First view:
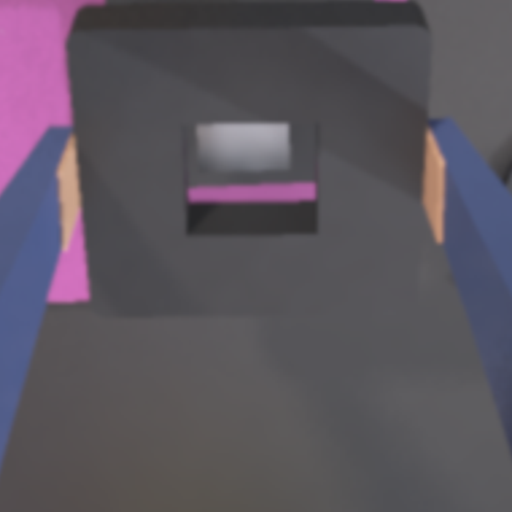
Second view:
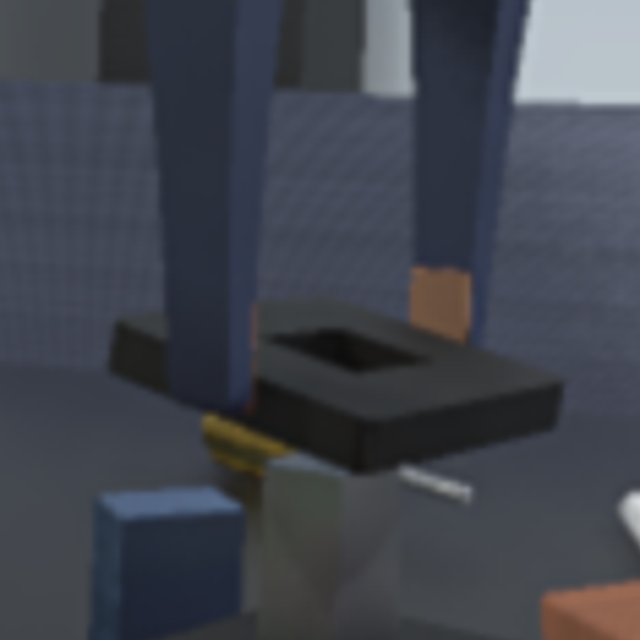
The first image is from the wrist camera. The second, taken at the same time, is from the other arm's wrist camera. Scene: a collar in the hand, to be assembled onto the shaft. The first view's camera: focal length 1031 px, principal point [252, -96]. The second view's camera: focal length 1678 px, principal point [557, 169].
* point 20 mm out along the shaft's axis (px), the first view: [242, 187]
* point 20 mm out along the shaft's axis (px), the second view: [340, 329]
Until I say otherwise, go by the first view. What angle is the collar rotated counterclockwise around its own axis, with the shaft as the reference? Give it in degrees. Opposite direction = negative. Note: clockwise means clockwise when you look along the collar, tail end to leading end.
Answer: -1.4
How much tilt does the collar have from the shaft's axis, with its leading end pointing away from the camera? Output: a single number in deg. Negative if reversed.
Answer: -10.2
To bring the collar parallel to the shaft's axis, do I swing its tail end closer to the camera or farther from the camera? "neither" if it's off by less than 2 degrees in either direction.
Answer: closer
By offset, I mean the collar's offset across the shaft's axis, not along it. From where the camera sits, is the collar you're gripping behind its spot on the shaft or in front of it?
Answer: In front
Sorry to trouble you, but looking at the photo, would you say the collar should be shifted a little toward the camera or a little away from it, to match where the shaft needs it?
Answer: away
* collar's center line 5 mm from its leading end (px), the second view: [343, 368]
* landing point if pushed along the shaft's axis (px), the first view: [250, 123]
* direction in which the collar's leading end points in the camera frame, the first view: [0.00, -0.37, 0.93]
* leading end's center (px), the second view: [338, 400]
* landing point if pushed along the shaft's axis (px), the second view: [335, 459]
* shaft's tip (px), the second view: [334, 461]
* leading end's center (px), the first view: [251, 148]
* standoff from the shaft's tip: 0.90 cm
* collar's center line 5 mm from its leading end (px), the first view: [251, 168]
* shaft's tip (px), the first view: [242, 128]
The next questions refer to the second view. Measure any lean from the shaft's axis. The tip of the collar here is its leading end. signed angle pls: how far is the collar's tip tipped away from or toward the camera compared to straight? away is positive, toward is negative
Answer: +7.0°
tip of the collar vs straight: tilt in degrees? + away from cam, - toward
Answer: +7.0°
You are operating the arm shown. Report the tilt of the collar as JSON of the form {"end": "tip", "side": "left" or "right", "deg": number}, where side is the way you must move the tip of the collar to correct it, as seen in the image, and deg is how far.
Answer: {"end": "tip", "side": "right", "deg": 7.5}
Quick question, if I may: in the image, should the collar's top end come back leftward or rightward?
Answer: It should come back 7.5° leftward.
